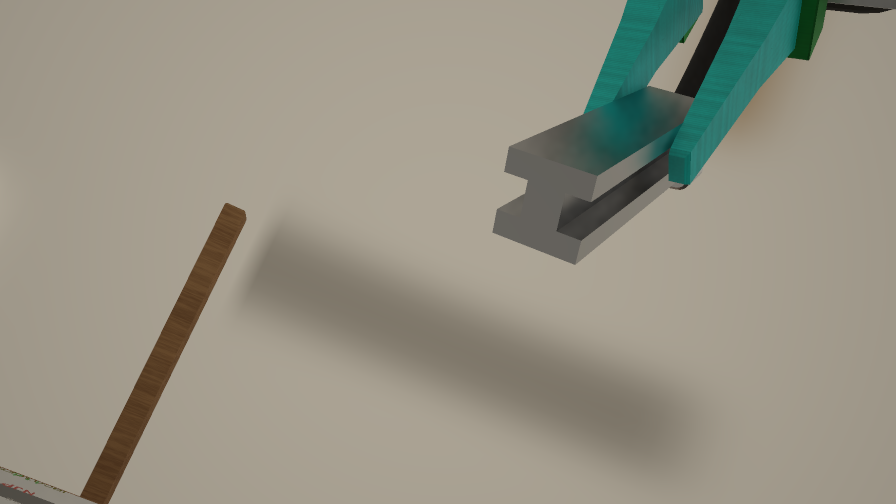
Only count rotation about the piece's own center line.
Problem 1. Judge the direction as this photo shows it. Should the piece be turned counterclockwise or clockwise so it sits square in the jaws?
Counterclockwise
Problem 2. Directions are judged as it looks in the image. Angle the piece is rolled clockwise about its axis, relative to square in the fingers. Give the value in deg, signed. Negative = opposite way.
5.5
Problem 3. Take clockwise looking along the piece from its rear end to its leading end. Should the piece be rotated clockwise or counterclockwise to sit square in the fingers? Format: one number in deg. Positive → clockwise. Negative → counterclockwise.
5.5
